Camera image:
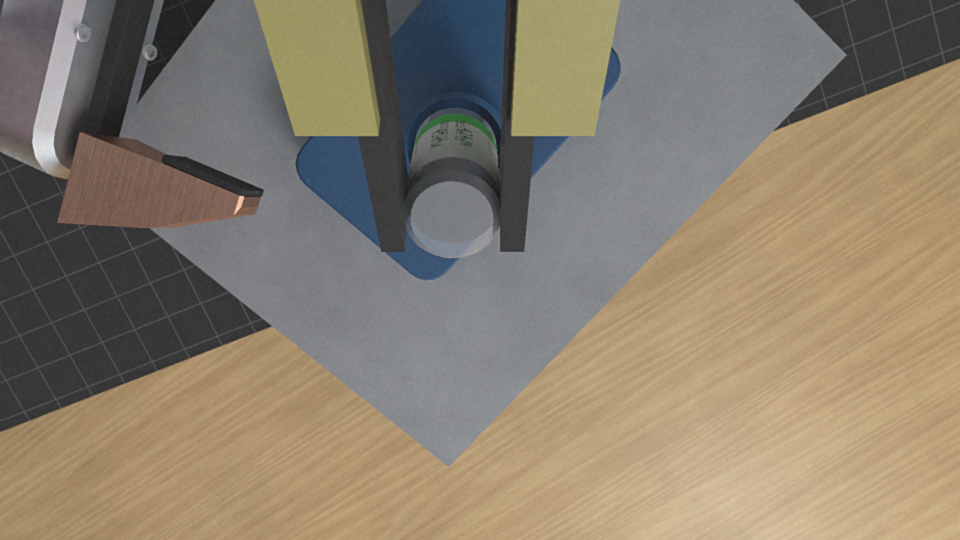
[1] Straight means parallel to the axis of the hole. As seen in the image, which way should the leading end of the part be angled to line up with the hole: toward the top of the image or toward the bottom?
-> bottom

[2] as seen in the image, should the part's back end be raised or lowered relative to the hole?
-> it should be raised.

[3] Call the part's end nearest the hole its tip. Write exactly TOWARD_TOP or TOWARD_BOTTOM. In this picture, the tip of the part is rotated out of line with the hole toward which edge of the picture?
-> TOWARD_TOP

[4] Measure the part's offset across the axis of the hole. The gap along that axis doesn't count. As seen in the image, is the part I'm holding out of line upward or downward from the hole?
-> upward
